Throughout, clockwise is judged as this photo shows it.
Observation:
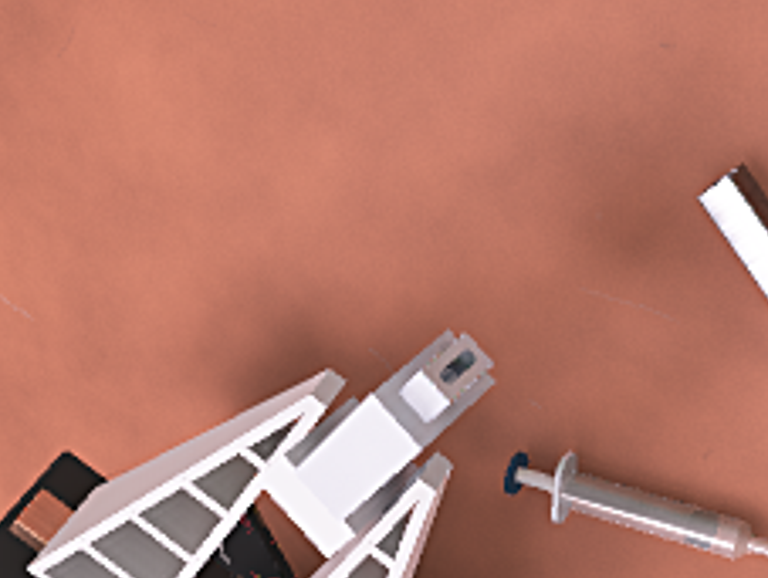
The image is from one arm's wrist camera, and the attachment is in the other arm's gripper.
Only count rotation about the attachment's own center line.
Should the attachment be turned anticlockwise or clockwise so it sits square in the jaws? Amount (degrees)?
anticlockwise, 10°
